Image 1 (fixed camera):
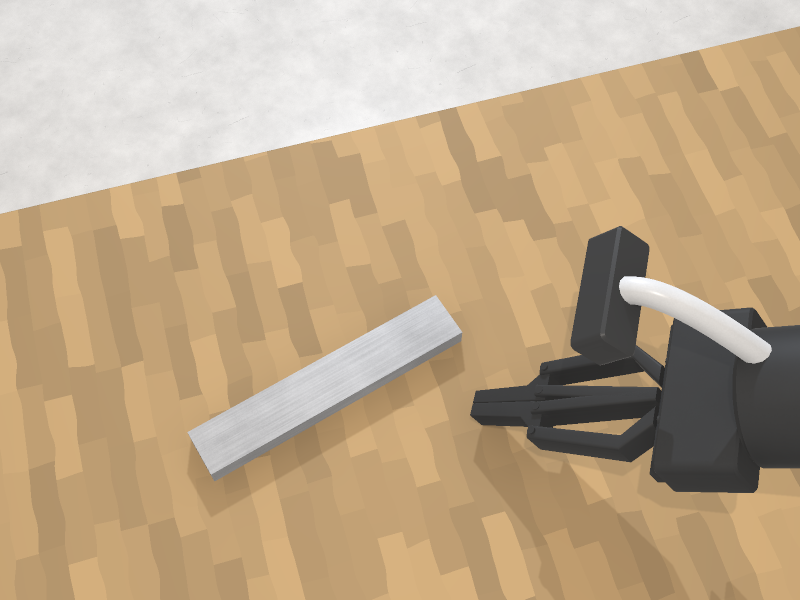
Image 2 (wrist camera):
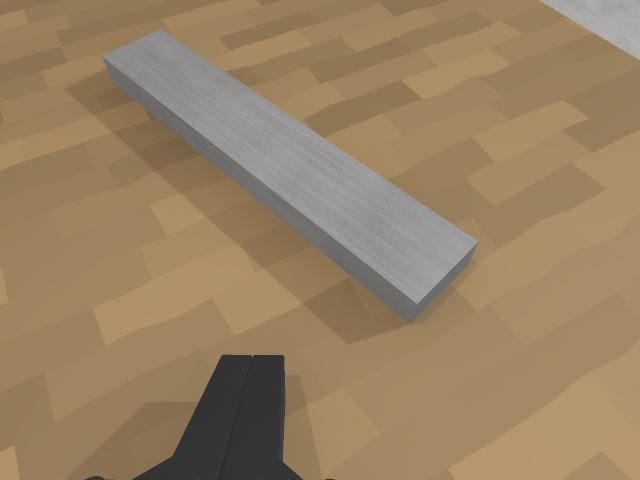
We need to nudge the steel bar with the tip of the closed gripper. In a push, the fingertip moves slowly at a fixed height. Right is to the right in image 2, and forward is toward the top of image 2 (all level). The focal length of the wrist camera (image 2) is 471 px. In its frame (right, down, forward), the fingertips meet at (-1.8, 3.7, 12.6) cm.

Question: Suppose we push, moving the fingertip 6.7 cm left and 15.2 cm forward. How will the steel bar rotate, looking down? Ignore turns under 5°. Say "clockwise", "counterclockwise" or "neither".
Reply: clockwise
